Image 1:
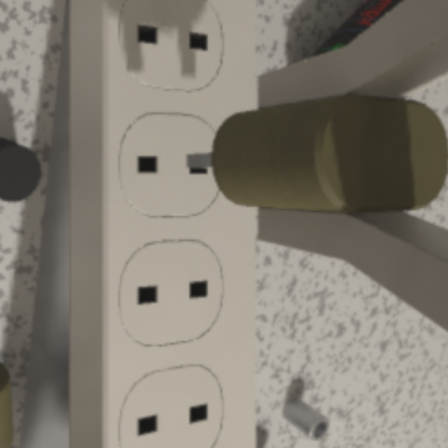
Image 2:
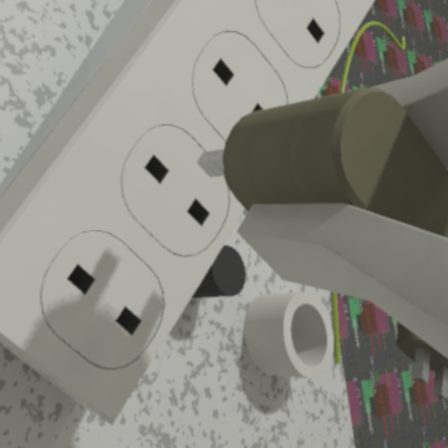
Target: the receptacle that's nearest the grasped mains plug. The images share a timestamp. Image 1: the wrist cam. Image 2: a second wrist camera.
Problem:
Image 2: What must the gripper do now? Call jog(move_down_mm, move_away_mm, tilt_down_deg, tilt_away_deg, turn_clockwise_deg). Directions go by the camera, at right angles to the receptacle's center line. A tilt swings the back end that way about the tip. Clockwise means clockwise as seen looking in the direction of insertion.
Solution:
jog(-0.3, 0.3, 0, 0, 0)
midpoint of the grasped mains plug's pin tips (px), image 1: [222, 161]
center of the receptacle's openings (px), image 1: [173, 165]
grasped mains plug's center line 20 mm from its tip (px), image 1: [280, 159]
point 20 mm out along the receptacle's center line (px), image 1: [217, 163]
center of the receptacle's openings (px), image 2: [178, 191]
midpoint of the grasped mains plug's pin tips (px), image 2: [228, 189]
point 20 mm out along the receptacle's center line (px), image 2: [224, 188]
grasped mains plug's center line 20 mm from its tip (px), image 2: [288, 187]
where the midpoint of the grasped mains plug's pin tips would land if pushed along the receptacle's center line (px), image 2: [177, 192]
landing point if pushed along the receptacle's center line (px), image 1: [173, 163]
